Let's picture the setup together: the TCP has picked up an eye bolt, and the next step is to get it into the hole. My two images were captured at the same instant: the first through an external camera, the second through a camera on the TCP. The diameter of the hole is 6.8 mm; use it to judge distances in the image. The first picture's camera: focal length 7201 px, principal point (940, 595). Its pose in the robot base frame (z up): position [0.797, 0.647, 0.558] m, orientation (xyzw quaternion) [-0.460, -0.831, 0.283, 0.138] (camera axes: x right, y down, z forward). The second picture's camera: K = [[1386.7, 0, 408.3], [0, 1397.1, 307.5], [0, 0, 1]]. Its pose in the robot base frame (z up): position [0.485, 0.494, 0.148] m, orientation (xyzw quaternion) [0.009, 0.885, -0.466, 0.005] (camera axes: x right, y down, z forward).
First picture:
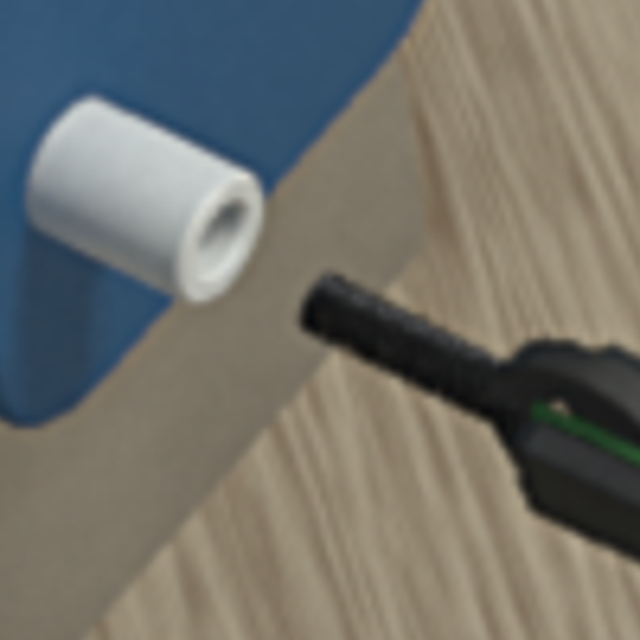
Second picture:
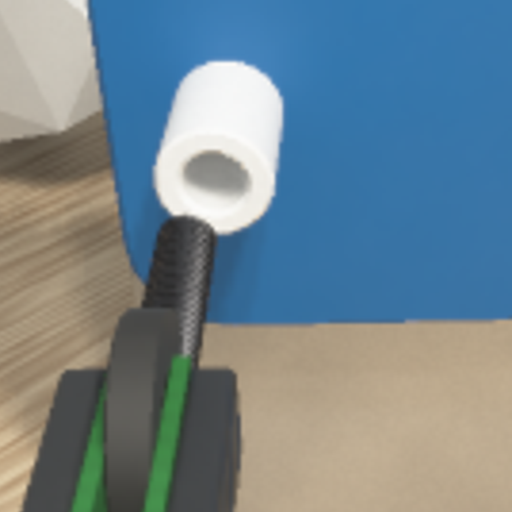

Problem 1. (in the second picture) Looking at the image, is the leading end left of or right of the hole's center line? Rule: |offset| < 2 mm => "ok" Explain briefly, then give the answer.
Leading end at (187, 238), hole at (213, 183)
Gap along the axis ≈ 11.0 mm
Pushed straight in, it lands at (200, 182)
Its miss has a component of 13.7 px left
Scale that way ≈ 9.76 px/mm
Offset = 13.7 / 9.76 = 1.4 mm
Answer: ok

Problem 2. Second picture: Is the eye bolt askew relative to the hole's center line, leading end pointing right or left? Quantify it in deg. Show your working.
Leading end at (187, 238)
30 mm back along its center line: (148, 446)
If it were straight, that would be at (142, 438)
The difference has a component of 7.6 px right
At about 12.74 px/mm, that's 7.6 / 12.74 = 0.6 mm
Its rear end leans asin(0.6 / 30) = 1° that way, so its leading end points left
Answer: left, 1 deg
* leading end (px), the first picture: (316, 301)
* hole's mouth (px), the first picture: (222, 240)
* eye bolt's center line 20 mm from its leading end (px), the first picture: (509, 398)
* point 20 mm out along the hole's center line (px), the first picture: (410, 334)
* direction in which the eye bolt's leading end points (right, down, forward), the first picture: [-0.85, -0.43, 0.31]
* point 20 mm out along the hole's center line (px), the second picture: (191, 291)
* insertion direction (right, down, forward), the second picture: [-0.01, -0.57, 0.82]
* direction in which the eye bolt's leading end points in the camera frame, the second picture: [-0.02, -0.59, 0.81]
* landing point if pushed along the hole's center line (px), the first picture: (212, 249)
